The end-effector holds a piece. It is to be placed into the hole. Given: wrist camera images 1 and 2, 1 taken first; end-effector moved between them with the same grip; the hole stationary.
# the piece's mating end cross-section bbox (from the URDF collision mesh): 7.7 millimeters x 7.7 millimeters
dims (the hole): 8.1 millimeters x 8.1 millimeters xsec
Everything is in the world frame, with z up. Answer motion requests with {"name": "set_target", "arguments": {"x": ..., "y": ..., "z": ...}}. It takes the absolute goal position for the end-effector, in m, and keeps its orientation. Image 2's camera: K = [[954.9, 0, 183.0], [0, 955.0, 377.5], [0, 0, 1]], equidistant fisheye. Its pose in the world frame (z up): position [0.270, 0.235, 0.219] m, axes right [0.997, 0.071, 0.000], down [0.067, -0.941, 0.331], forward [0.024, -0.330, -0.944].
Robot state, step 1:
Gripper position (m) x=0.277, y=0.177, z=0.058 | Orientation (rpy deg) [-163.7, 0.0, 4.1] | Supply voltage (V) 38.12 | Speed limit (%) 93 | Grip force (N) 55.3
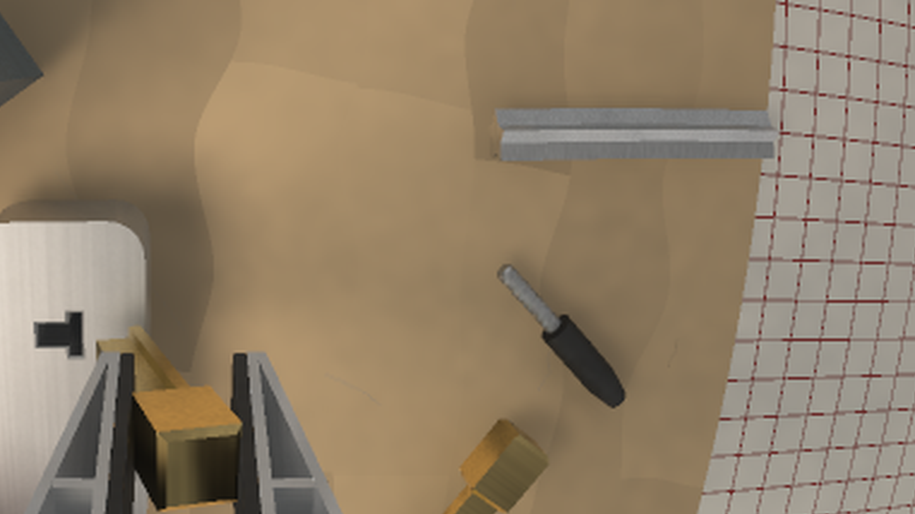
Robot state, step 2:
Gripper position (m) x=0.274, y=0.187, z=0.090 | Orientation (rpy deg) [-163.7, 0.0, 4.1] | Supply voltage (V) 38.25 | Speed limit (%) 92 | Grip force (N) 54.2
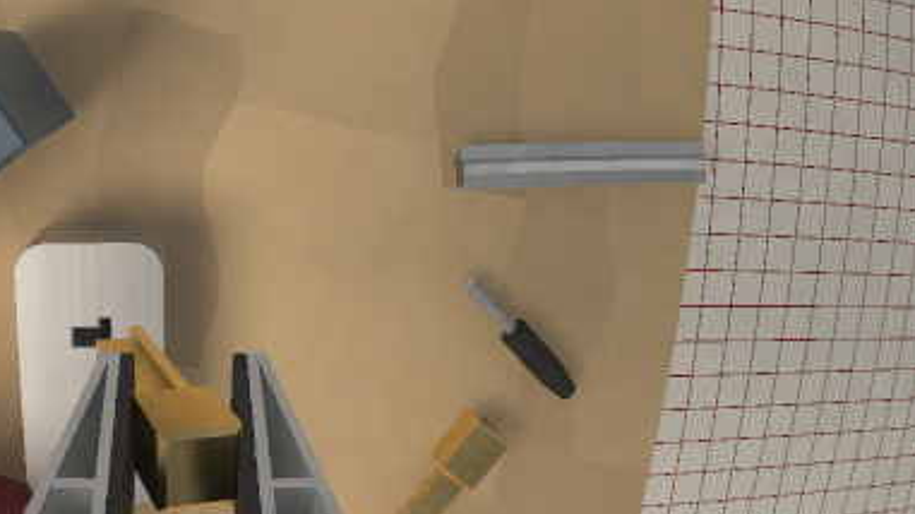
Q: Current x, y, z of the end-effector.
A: x=0.274, y=0.187, z=0.090

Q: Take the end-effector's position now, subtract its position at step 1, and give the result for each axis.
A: x=-0.003, y=0.010, z=0.032
